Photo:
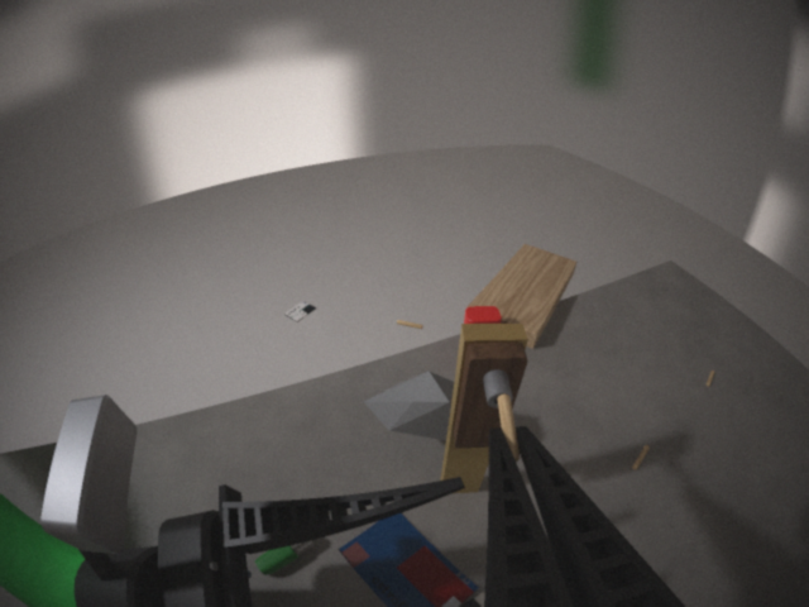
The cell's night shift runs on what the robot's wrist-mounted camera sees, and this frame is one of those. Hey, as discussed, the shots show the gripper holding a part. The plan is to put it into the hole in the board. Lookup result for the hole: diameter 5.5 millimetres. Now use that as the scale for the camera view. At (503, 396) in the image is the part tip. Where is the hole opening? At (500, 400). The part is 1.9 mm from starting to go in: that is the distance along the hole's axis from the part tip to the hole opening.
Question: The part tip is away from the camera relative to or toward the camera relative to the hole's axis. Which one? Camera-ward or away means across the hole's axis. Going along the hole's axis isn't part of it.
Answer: toward

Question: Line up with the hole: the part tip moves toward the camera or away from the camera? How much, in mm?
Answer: away, 4.6 mm
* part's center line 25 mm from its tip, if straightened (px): (514, 449)
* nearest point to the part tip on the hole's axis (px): (500, 404)
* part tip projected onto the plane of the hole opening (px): (502, 393)
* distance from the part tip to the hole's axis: 5.0 mm
